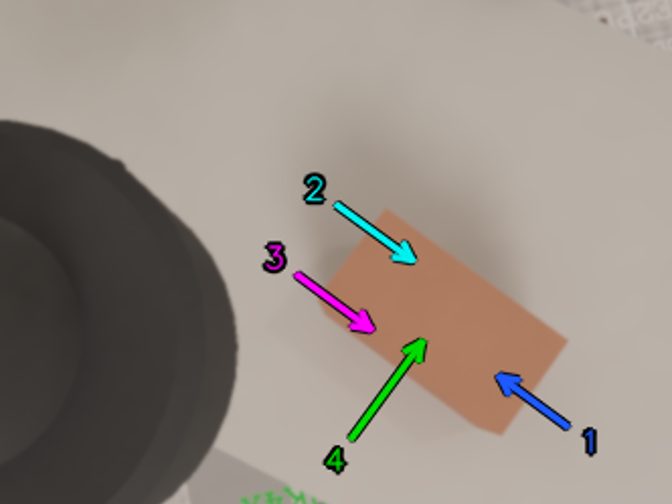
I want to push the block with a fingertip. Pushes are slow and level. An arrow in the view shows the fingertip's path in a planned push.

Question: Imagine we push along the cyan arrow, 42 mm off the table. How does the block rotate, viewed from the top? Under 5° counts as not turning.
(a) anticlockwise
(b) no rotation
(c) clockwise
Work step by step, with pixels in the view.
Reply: The push goes from [337, 205] to [412, 260].
In the view, it goes mostly right.
The center of mass is at [434, 326]. Projected to the push's height, it's at [437, 323].
The push's line passes above the center of mass.
Pushing right, above the center of mass, turns it clockwise.
Answer: c
